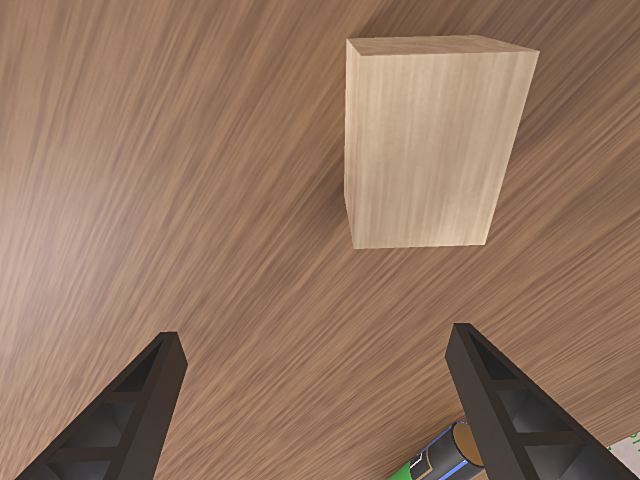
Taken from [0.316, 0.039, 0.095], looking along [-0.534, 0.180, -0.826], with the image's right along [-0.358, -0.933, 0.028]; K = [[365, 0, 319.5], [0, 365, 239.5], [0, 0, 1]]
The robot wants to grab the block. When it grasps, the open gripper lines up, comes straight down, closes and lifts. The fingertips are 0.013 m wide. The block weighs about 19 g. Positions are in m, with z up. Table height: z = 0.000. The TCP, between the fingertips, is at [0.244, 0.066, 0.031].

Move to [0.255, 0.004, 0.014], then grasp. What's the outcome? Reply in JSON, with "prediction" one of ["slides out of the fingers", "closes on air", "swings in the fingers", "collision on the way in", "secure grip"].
{"prediction": "collision on the way in"}

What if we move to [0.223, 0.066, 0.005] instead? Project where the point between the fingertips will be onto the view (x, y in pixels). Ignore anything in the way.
[337, 323]

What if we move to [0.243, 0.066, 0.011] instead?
[316, 296]

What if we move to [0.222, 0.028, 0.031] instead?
[472, 359]
